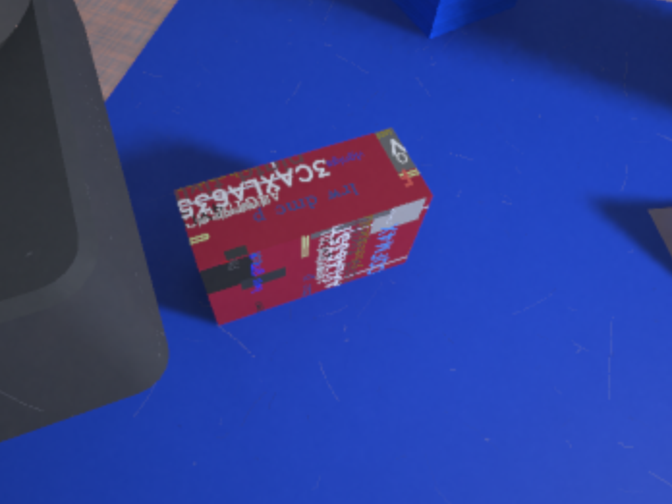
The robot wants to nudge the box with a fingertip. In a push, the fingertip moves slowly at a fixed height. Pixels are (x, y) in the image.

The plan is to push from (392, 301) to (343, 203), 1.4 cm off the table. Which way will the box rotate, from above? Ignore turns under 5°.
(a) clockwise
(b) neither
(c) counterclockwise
c
